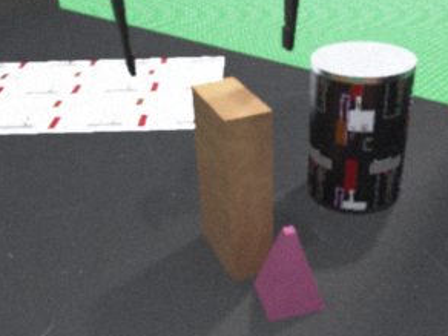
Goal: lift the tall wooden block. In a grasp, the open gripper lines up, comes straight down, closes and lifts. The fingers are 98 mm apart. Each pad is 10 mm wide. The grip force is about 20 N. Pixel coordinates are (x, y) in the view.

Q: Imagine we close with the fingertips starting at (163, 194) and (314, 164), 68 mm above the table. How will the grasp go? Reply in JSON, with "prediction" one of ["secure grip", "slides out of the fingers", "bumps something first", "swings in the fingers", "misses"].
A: {"prediction": "secure grip"}
